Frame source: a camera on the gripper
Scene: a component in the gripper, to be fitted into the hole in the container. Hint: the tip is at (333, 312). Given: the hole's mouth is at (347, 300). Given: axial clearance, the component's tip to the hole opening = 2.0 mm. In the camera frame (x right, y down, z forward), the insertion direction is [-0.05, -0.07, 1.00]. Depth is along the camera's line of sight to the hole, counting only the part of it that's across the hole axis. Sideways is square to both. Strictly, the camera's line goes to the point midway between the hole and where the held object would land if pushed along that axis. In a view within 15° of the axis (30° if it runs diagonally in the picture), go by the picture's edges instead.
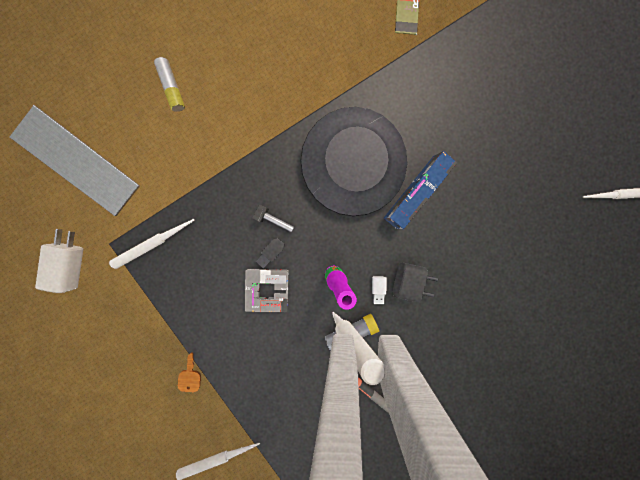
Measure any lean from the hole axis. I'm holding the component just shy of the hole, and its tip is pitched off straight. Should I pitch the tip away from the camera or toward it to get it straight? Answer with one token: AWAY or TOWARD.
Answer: TOWARD
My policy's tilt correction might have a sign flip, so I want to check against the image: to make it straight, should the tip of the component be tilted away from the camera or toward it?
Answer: The tip should be tilted toward the camera.
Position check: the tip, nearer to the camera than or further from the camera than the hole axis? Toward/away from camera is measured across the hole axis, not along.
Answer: further
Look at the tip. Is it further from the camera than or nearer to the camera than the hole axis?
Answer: further
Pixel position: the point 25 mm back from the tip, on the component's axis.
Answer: (339, 321)
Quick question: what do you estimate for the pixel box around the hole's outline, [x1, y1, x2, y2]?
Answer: [341, 295, 352, 305]
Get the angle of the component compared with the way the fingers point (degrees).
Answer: 19
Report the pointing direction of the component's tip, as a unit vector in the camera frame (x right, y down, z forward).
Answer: [-0.12, 0.02, 0.99]
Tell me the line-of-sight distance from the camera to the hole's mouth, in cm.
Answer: 22.1 cm
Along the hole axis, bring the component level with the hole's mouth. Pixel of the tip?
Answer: (332, 312)
